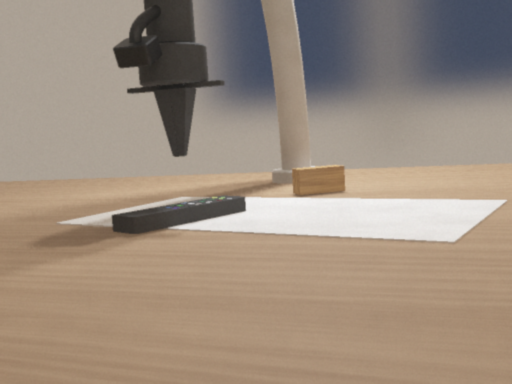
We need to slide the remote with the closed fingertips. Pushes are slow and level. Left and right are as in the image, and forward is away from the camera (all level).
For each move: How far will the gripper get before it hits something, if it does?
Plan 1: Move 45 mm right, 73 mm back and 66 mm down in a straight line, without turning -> About 85 mm
